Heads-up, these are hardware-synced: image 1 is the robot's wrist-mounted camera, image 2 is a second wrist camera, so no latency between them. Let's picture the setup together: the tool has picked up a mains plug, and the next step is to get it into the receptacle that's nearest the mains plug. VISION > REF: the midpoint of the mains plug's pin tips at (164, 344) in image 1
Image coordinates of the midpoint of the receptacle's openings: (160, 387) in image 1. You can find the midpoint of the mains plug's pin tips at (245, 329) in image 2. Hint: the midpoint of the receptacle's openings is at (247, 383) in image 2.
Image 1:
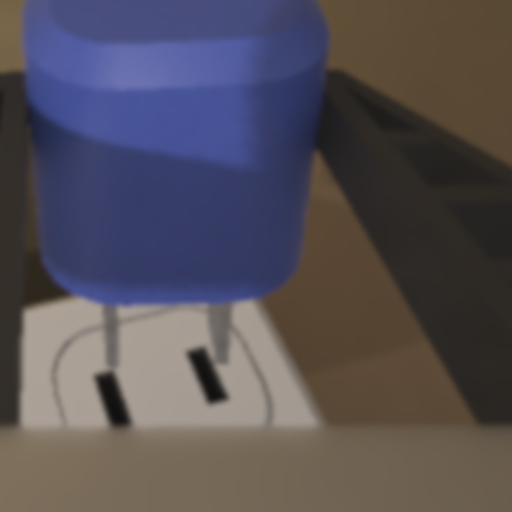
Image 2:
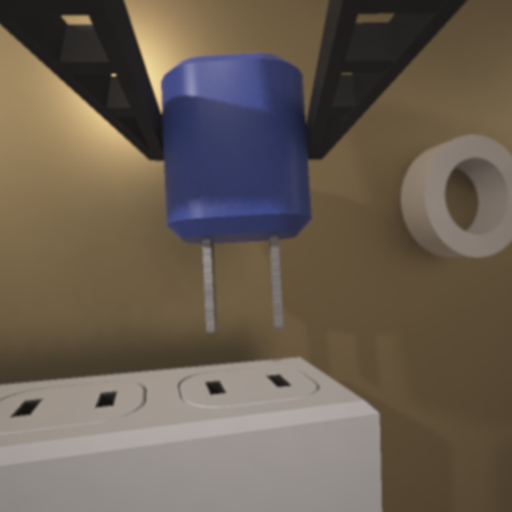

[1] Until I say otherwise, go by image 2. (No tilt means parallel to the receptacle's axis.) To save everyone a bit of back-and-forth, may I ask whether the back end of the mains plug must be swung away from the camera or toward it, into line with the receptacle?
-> Toward

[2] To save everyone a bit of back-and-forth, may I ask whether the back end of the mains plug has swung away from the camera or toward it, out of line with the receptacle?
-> Away

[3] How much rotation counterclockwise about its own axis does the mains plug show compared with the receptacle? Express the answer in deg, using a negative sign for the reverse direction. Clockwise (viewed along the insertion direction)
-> -15

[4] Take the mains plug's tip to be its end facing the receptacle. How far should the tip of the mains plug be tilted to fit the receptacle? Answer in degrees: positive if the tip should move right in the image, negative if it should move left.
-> -2°

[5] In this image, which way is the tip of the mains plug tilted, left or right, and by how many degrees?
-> Right, 2 degrees

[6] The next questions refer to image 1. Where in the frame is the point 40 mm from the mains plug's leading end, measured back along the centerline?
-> (169, 80)

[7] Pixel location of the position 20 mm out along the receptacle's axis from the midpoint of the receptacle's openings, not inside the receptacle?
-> (168, 290)

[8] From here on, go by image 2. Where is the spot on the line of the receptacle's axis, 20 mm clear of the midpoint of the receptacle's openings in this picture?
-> (245, 281)

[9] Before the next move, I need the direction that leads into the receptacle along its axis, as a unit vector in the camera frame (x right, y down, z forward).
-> [0.02, 1.00, 0.00]

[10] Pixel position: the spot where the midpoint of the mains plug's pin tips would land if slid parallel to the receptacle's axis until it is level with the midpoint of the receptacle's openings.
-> (246, 385)

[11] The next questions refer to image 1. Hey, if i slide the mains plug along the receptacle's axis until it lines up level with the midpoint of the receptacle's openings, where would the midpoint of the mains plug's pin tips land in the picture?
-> (159, 393)
